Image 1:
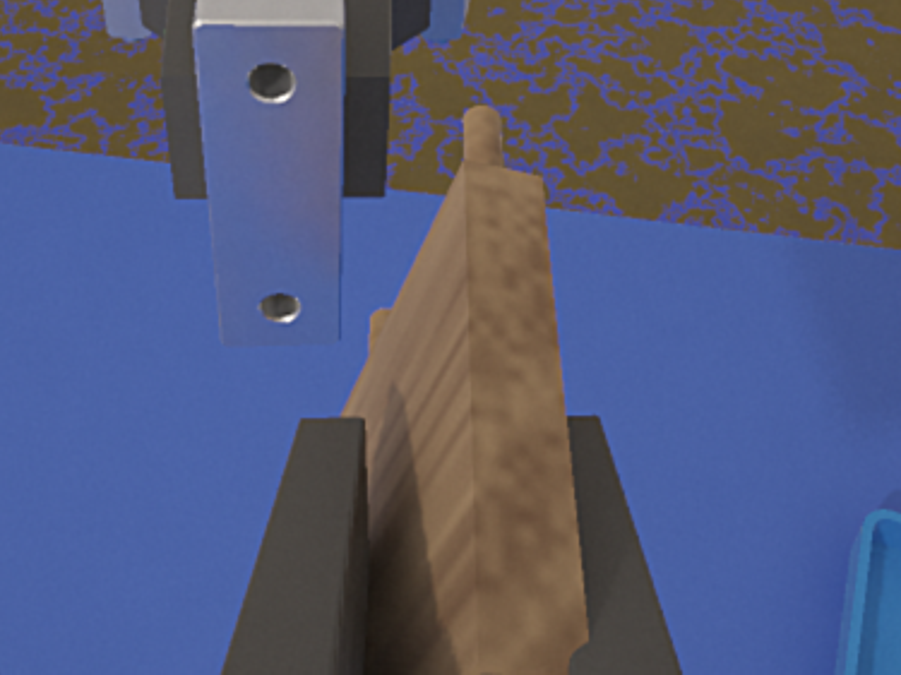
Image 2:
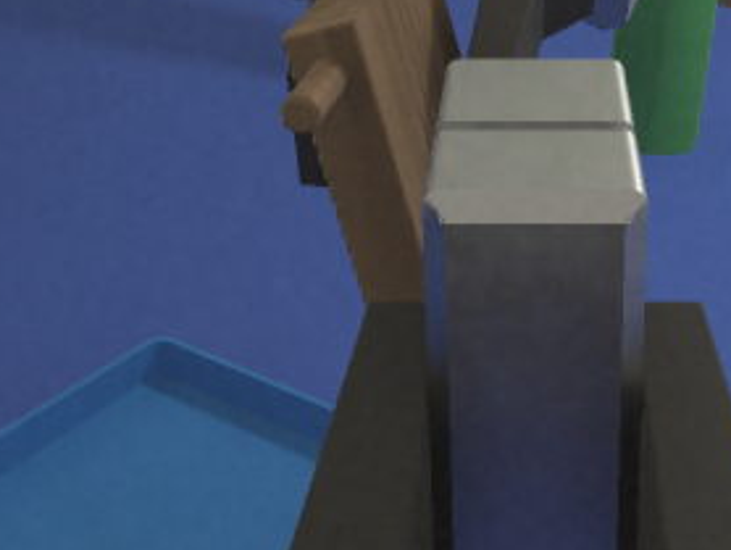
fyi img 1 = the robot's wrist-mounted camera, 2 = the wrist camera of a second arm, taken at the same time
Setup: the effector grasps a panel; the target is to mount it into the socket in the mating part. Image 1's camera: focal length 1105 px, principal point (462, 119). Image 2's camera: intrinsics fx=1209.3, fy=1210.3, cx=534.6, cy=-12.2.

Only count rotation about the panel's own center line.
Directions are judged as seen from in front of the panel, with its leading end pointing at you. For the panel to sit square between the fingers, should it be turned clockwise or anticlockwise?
clockwise

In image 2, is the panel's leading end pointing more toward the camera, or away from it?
toward
